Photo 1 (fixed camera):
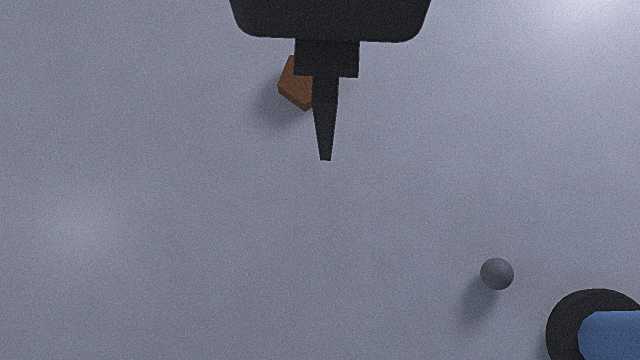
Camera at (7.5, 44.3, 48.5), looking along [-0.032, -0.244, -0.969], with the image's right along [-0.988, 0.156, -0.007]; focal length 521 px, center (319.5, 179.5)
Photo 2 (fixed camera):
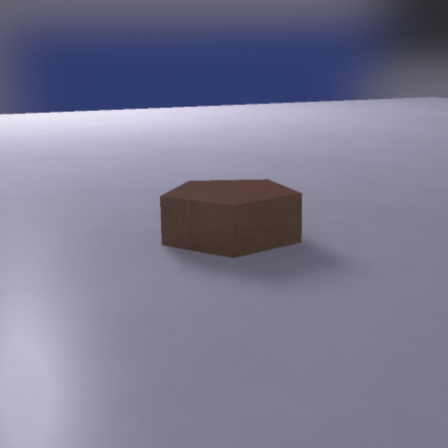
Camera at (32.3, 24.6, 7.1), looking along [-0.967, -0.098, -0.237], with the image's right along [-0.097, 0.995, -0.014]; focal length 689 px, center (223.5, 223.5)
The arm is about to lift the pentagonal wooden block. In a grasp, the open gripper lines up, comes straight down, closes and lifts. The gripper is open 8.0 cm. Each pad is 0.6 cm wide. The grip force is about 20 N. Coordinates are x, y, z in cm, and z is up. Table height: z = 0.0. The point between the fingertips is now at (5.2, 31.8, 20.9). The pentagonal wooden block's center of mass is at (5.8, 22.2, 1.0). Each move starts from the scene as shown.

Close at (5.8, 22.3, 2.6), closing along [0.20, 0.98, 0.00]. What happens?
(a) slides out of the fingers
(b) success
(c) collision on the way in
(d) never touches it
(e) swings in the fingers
d

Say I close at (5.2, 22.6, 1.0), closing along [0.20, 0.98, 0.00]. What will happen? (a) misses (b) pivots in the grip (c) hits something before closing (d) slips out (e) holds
e

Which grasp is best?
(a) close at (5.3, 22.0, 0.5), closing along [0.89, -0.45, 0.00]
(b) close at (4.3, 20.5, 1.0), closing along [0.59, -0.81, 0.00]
(a)

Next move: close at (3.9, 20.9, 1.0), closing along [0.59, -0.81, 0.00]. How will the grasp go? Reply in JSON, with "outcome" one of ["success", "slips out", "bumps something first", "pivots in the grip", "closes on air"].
{"outcome": "slips out"}

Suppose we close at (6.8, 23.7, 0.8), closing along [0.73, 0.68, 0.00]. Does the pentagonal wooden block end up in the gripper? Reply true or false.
false

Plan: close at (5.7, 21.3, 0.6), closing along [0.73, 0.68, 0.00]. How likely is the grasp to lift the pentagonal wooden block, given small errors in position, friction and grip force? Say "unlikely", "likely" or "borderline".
likely
